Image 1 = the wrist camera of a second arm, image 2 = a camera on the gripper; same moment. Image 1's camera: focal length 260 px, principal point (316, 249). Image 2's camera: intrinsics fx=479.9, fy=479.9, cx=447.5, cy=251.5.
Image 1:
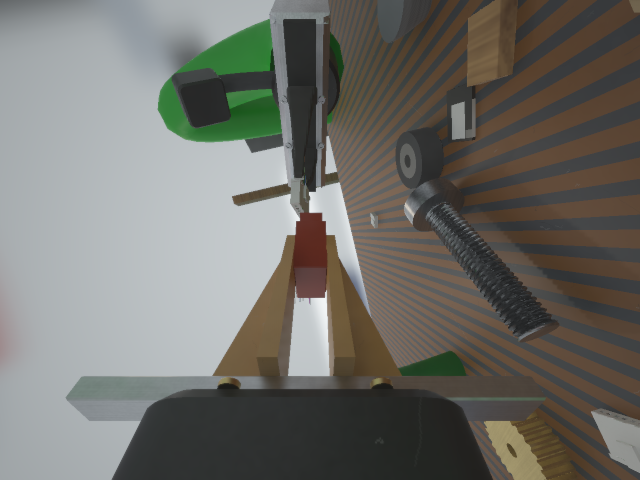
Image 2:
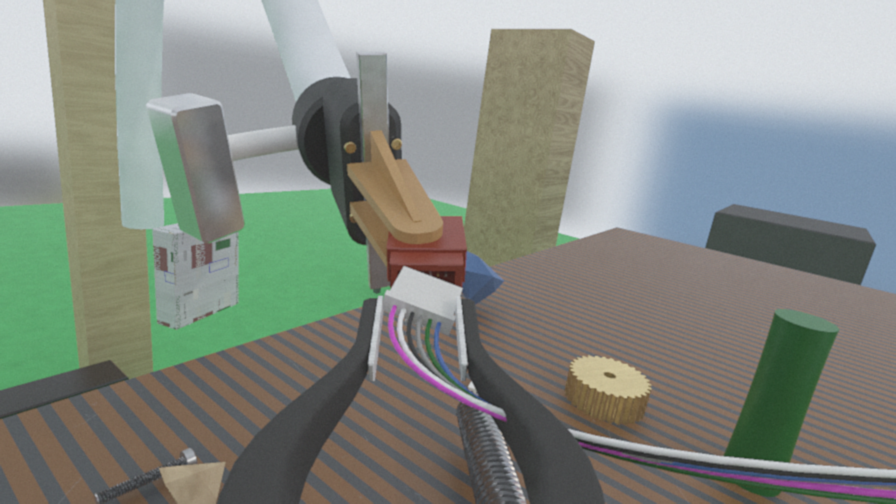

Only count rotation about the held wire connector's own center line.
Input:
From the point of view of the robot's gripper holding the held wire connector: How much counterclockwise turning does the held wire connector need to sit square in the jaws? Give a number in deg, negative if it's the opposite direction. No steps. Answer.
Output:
14
